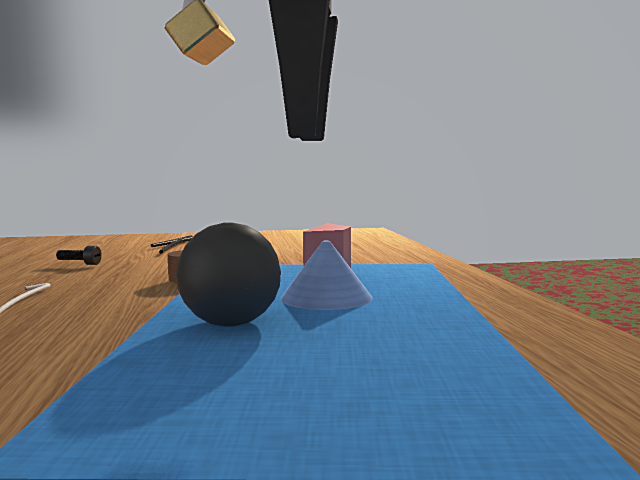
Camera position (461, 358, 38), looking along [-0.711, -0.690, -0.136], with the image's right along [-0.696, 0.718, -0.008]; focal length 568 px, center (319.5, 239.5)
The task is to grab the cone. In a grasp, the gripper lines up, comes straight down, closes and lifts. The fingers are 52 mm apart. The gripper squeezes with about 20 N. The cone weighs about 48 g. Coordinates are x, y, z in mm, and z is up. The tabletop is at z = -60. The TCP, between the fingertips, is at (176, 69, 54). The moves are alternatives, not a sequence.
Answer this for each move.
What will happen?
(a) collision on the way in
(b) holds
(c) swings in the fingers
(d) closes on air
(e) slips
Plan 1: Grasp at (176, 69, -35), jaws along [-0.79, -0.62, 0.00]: e
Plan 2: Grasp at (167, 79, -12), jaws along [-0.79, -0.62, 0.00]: d
